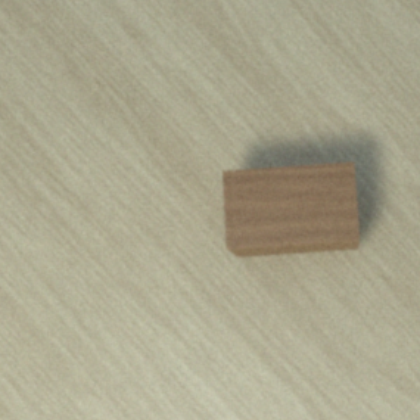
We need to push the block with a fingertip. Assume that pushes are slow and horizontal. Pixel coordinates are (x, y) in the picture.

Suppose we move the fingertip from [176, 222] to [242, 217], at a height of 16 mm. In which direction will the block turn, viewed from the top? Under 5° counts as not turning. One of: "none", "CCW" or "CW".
none
